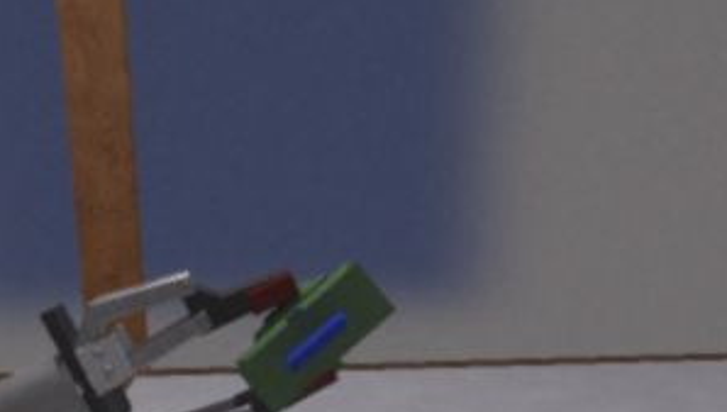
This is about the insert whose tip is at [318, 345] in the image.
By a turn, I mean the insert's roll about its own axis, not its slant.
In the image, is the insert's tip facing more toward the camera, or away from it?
toward
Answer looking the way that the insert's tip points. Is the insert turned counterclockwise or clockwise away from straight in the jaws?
clockwise
